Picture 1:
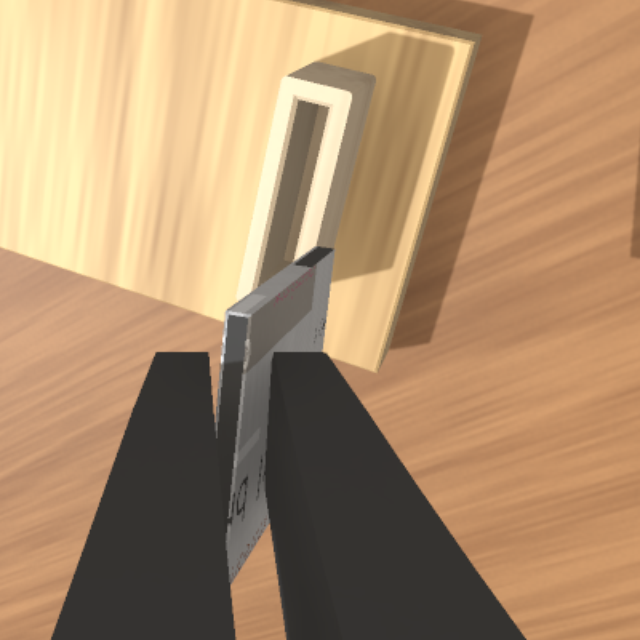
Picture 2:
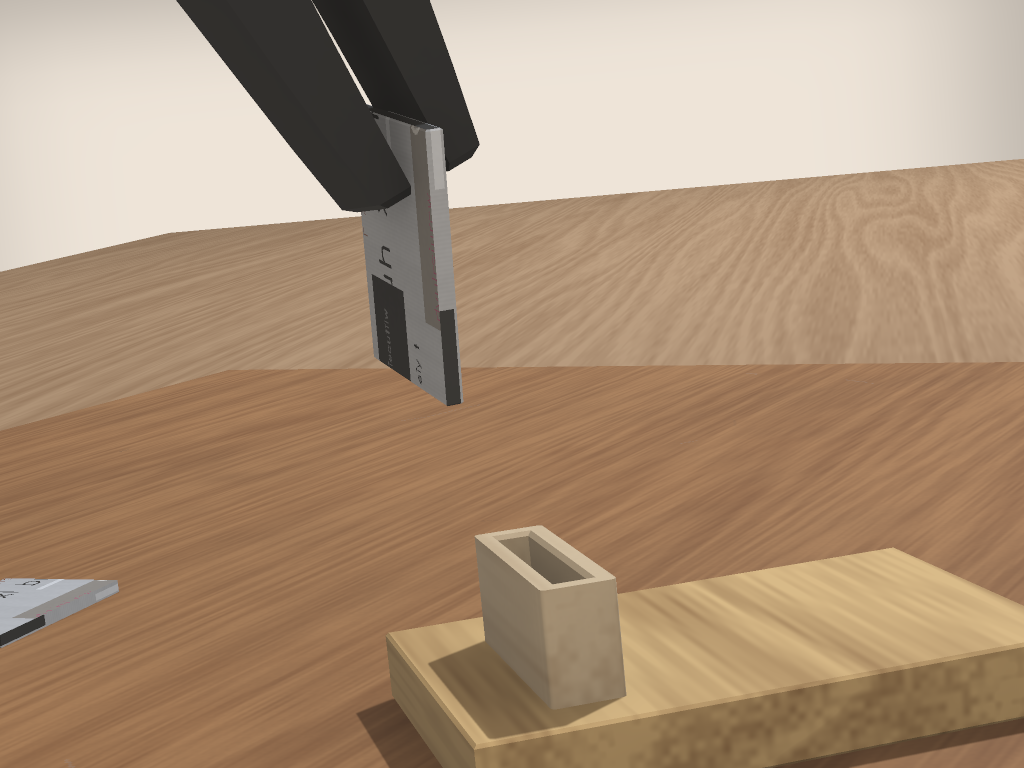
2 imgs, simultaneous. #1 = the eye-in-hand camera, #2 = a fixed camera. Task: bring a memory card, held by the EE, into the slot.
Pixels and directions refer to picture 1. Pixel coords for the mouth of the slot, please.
(290, 203)

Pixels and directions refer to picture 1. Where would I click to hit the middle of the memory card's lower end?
(312, 354)

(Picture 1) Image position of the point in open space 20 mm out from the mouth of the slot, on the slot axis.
(238, 250)

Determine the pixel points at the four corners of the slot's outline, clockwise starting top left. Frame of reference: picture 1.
(297, 100), (328, 108), (283, 298), (255, 289)

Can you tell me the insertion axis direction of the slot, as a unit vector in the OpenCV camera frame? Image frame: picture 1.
[0.39, -0.36, 0.85]

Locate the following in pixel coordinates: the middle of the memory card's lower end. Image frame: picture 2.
(416, 379)

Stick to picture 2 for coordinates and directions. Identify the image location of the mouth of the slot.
(540, 555)

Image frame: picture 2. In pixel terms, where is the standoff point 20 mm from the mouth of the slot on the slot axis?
(524, 391)

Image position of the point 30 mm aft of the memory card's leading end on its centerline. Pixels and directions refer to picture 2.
(396, 133)

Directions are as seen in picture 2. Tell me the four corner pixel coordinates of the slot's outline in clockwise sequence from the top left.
(497, 536), (527, 531), (589, 576), (555, 582)

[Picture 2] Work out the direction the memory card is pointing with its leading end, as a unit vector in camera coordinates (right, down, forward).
[0.06, 0.95, 0.30]

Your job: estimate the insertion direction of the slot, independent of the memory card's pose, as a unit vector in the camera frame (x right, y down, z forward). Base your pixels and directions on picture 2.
[0.10, 0.98, 0.15]

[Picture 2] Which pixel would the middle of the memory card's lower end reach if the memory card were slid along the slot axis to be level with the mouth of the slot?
(435, 555)

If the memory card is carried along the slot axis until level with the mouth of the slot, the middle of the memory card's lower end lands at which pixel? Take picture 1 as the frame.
(357, 288)

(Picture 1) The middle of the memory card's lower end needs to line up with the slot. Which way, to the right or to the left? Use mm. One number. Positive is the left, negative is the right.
10

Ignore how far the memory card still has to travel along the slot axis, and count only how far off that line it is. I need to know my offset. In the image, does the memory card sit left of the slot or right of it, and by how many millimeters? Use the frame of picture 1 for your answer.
Right of it, 10 mm

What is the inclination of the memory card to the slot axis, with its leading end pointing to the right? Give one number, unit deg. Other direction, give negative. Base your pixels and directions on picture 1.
-2

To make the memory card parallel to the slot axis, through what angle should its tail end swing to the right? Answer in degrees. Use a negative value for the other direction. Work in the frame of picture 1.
-2

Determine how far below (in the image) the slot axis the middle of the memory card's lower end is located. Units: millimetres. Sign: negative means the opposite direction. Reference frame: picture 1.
10

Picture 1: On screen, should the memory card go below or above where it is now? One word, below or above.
above

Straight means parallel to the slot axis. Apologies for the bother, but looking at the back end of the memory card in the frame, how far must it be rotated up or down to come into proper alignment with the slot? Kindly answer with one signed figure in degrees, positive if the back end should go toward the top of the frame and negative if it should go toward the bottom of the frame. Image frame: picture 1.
-9°

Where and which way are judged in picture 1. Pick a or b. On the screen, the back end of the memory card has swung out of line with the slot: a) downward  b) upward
b

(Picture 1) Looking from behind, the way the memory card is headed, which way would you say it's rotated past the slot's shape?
Counterclockwise.

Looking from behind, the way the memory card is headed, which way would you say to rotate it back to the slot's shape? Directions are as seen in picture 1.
Clockwise.
